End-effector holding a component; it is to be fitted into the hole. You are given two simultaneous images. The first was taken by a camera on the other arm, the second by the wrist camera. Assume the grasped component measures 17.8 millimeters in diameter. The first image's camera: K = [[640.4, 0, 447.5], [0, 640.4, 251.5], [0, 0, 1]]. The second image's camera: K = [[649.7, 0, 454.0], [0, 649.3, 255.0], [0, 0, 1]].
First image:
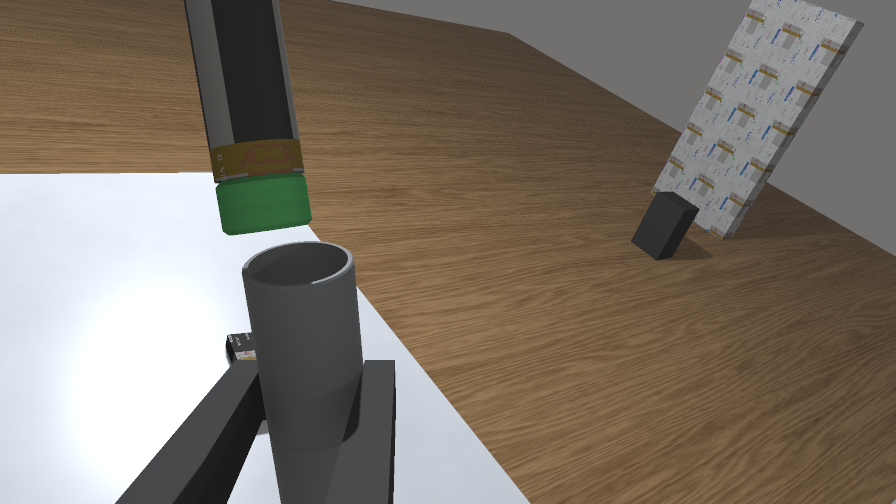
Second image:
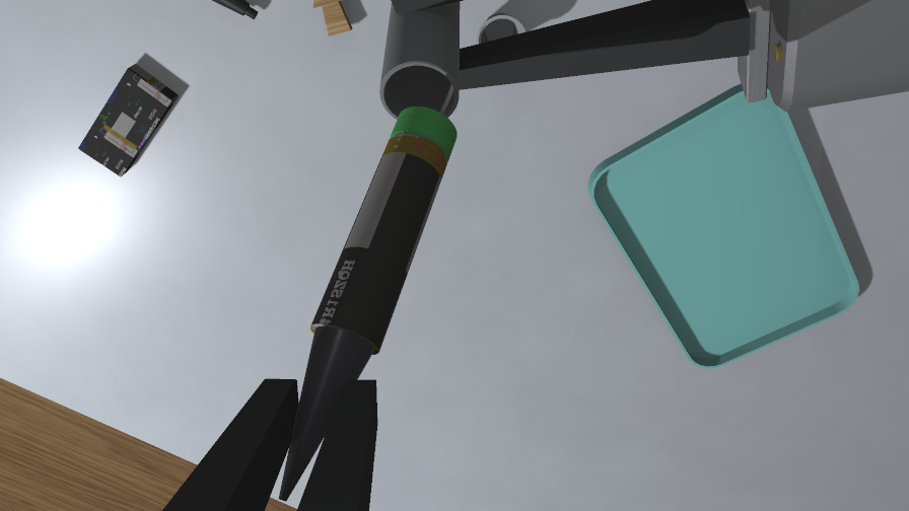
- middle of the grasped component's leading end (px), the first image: (269, 229)
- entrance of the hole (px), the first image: (298, 262)
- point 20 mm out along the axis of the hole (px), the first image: (286, 171)
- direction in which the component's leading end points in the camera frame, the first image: [0.13, 0.99, 0.09]
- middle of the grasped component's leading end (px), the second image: (428, 125)
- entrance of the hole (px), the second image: (419, 96)
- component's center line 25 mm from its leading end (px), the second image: (401, 195)
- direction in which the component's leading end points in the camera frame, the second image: [0.28, -0.86, 0.43]
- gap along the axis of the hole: 8.1 mm
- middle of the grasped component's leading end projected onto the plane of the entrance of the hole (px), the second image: (429, 107)
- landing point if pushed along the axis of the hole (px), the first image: (274, 265)

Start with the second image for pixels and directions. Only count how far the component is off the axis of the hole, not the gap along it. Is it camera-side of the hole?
No.

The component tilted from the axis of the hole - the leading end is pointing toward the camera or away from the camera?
toward

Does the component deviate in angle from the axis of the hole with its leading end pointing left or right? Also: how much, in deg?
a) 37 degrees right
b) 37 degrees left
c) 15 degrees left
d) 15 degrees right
d

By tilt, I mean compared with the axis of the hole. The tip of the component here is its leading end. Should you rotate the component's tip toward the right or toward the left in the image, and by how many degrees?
Toward the left, 15°
